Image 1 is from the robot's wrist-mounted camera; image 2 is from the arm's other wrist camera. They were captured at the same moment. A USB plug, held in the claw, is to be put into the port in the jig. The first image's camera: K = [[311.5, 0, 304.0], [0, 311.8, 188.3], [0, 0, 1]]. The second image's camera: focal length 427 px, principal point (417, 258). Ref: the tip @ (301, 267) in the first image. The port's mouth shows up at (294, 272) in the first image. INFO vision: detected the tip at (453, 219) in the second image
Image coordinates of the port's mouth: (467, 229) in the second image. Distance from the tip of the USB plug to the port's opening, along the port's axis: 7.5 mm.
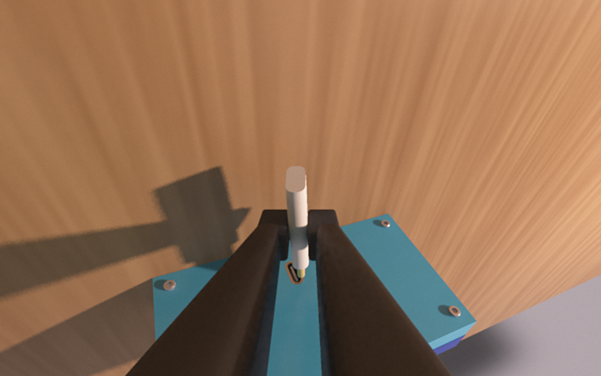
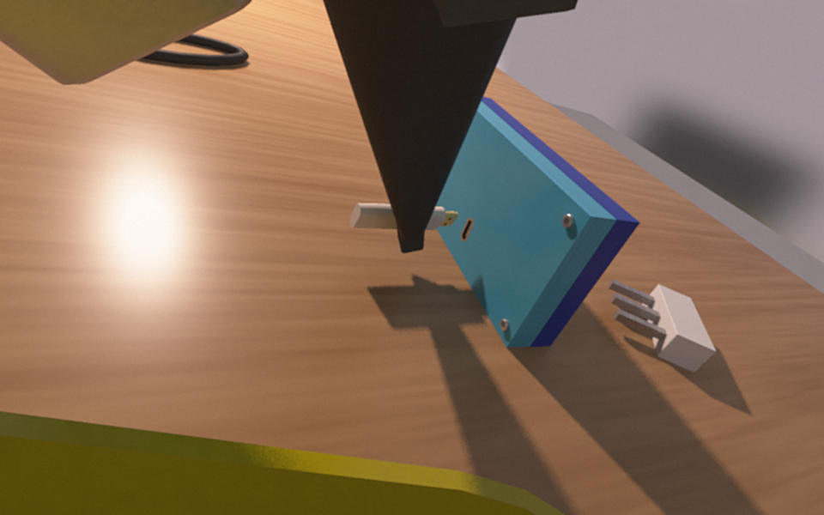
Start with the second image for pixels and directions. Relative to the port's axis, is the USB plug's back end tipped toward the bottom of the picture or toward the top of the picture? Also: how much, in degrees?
3.4° down
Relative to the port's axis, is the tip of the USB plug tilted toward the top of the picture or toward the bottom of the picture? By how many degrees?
3.4° up
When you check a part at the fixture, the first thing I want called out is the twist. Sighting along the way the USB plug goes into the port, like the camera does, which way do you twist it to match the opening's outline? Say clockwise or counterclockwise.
counterclockwise
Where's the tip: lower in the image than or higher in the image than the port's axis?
higher
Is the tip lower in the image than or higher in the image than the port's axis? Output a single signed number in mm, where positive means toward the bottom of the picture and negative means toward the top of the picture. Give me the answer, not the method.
-4
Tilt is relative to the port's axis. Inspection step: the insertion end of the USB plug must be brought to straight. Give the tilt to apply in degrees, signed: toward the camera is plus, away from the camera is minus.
3.8°
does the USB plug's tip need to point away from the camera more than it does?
no
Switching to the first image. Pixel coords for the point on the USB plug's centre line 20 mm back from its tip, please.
(298, 231)
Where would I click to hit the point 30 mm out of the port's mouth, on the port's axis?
(297, 217)
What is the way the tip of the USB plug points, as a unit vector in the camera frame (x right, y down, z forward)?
[0.03, 0.74, 0.67]
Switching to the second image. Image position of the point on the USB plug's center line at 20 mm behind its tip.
(409, 217)
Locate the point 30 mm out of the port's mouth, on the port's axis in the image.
(400, 223)
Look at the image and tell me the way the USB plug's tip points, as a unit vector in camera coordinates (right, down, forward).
[0.87, -0.02, 0.49]
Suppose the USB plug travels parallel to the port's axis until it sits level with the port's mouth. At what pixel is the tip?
(469, 220)
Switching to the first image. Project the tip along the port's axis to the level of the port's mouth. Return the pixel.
(300, 279)
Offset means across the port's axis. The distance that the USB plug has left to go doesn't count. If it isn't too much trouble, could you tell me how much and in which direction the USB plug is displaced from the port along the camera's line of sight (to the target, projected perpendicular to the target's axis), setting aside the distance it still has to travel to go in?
3 mm toward the camera
